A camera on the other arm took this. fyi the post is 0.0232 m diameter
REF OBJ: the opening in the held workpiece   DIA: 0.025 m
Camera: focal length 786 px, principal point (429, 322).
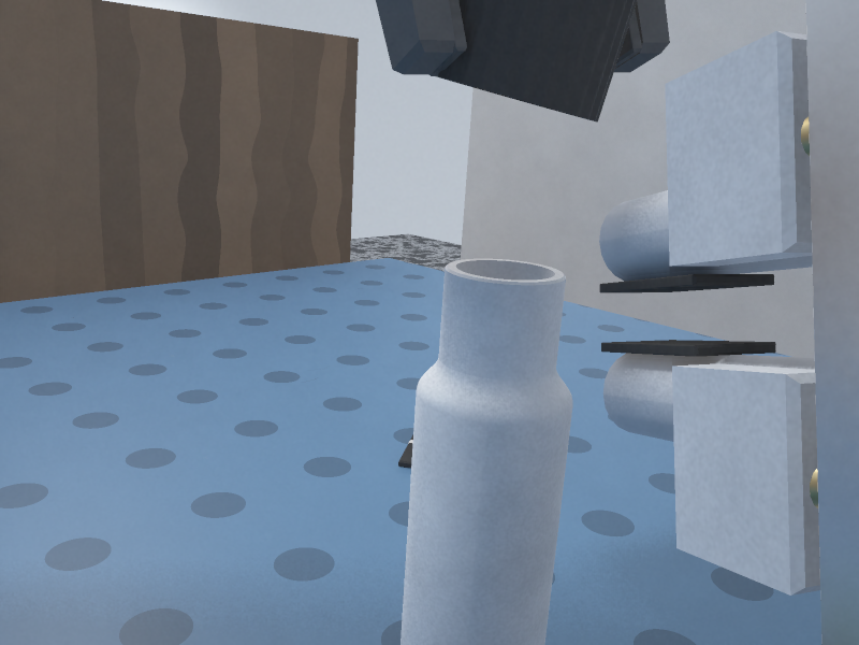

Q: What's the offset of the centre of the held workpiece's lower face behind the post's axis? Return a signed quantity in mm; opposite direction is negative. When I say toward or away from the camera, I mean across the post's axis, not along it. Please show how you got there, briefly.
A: Lower end at (514, 98), post at (505, 269)
Gap along the axis ≈ 31.4 mm
Pushed straight on, it lands at (498, 272)
Its miss has a component of 3.8 px toward the viewer
Scale that way ≈ 0.99 px/mm
Offset = 3.8 / 0.99 = 3.8 mm
Answer: -3.8
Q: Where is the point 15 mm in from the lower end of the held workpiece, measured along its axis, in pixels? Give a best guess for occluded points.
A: (539, 10)
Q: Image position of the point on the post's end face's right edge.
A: (563, 274)
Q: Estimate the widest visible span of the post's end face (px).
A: 116 px
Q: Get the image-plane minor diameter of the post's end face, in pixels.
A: 21 px
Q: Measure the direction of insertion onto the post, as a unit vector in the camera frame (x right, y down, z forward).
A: [-0.06, 0.96, 0.26]
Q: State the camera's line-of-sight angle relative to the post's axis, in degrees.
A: 79°
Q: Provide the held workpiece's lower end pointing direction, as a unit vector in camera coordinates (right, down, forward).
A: [-0.26, 0.92, 0.28]
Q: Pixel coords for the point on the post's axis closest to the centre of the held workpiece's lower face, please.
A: (520, 99)
